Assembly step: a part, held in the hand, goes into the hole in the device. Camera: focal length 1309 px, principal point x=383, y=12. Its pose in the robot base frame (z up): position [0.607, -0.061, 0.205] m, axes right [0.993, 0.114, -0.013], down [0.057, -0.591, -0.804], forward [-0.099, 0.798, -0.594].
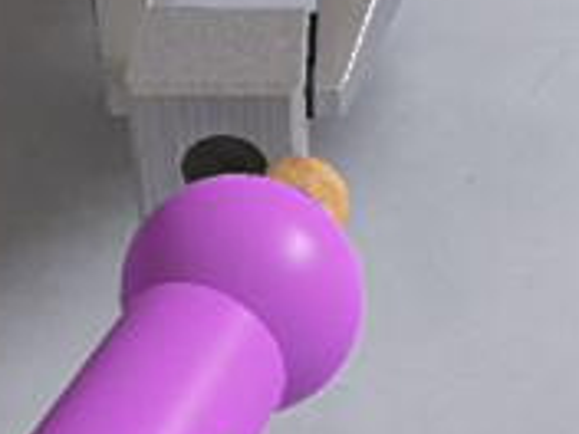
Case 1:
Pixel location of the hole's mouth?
x=224, y=169

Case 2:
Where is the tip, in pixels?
x=307, y=192

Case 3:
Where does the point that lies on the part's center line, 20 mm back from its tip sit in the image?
x=226, y=317

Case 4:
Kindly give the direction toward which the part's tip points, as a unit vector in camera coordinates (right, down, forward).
[0.31, -0.44, 0.84]

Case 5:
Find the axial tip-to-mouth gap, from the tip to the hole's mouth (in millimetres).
10.6 mm

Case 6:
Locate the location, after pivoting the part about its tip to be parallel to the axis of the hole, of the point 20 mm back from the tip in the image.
x=300, y=338

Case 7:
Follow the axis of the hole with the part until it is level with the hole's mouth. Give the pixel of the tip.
x=310, y=129

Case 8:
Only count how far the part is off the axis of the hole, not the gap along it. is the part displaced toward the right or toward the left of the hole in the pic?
toward the right

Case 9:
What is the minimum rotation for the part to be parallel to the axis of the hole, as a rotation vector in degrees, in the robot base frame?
[4, 2, 19]

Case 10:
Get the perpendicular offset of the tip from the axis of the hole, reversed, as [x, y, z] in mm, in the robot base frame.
[-9.6, -1.7, -5.4]

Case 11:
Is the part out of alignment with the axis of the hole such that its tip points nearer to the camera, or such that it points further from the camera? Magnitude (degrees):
Further, 2°

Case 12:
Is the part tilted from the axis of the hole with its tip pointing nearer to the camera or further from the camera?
Further

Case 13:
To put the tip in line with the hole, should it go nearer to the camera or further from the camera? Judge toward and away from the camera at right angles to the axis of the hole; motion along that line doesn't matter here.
Further

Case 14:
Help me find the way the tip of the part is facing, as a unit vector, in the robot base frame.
[0.20, 0.97, -0.15]

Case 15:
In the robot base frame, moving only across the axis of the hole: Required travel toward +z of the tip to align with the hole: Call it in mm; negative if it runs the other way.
-5.4
